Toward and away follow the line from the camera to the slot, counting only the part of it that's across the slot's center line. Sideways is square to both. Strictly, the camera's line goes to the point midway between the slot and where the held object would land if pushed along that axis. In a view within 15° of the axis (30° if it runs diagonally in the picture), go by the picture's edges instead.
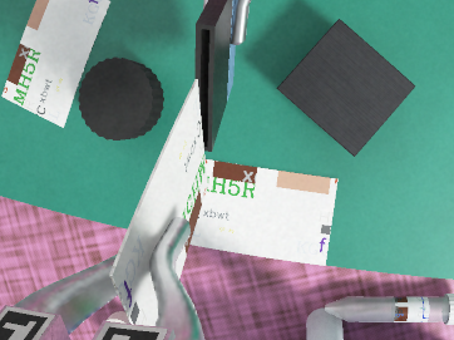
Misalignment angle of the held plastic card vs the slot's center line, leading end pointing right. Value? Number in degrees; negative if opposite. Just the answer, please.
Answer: +2
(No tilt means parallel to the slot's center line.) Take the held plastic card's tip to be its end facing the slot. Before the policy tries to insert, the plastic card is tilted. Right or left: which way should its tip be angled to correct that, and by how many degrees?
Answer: Left, 2 degrees
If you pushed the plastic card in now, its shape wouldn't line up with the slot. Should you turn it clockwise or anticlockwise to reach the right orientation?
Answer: Turn it clockwise.
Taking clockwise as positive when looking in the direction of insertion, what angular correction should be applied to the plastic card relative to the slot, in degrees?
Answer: 4°
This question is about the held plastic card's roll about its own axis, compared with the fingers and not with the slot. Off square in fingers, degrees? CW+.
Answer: +8°
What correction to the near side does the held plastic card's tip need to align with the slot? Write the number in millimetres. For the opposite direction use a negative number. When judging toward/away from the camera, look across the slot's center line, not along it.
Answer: +13.6
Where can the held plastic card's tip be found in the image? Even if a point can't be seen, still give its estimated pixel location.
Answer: [201, 136]
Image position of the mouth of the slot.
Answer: [203, 93]
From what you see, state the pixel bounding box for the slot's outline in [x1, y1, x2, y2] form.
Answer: [200, 29, 209, 147]
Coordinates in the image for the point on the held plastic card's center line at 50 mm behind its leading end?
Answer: [165, 234]
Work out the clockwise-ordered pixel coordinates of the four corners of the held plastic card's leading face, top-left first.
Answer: [195, 81], [198, 82], [208, 183], [205, 182]
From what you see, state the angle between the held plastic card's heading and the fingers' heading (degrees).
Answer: 18°
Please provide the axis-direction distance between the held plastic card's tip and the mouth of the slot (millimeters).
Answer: 8.7 mm
